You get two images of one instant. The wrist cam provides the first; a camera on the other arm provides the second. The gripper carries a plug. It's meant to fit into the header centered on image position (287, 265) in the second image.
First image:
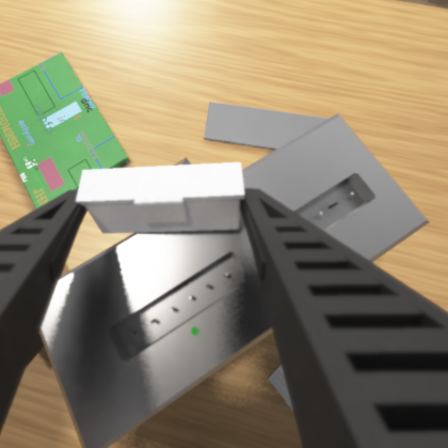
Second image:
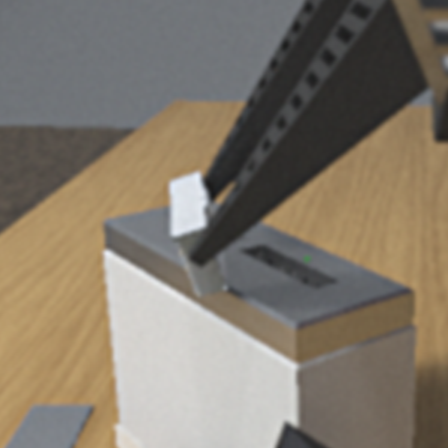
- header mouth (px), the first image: (180, 304)
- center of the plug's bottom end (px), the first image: (169, 217)
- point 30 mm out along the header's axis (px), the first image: (178, 311)
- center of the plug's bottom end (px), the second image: (210, 262)
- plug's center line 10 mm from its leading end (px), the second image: (198, 232)
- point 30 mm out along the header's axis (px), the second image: (284, 167)
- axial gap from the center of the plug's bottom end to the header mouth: 3.3 mm
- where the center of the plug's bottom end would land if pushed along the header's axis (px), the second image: (210, 273)
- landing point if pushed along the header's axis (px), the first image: (169, 219)
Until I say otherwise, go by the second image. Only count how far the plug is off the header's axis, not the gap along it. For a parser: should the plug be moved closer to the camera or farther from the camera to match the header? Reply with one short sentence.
It should be moved farther from the camera.
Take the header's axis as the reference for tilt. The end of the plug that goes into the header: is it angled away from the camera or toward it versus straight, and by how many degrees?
Away from the camera, 5.9°
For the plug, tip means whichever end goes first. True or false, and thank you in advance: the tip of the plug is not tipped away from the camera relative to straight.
False
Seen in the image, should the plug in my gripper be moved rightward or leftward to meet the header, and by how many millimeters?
Rightward, 22.2 mm
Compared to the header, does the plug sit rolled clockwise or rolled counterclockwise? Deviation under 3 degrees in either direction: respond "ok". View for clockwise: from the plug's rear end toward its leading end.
clockwise
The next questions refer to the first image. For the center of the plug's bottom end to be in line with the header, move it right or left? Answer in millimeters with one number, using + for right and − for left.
3.2
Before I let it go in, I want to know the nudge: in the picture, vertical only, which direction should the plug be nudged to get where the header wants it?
Down
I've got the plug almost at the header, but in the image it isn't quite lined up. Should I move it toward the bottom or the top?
bottom
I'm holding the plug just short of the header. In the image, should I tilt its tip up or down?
Up
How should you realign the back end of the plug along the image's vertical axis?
Tilt it down
